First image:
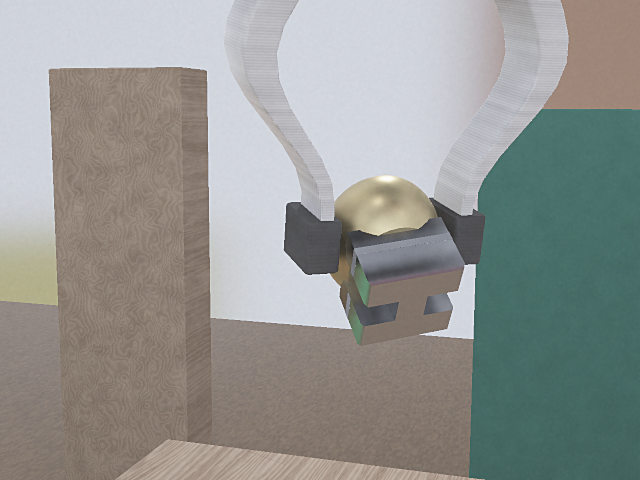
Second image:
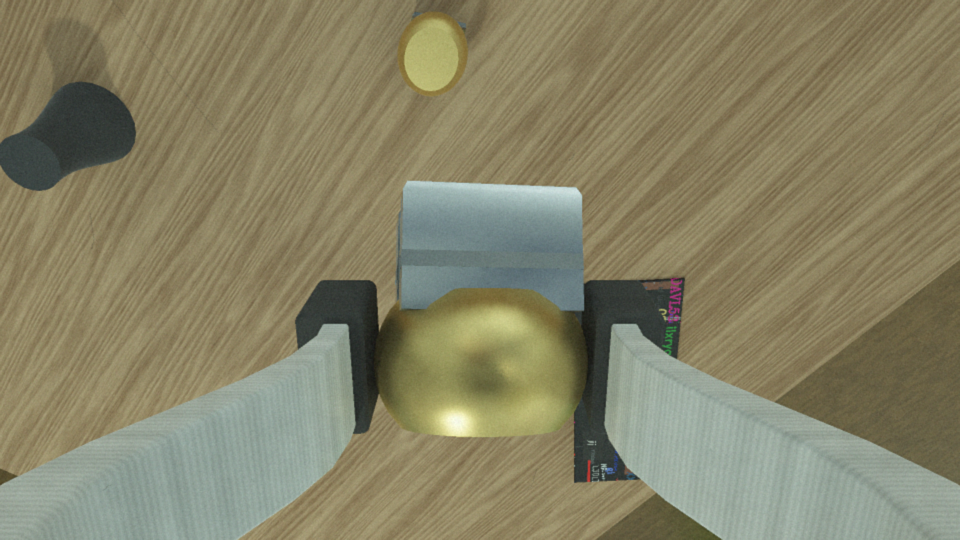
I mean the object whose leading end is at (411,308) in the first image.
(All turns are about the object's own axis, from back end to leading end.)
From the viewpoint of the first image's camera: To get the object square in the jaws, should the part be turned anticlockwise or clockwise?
clockwise
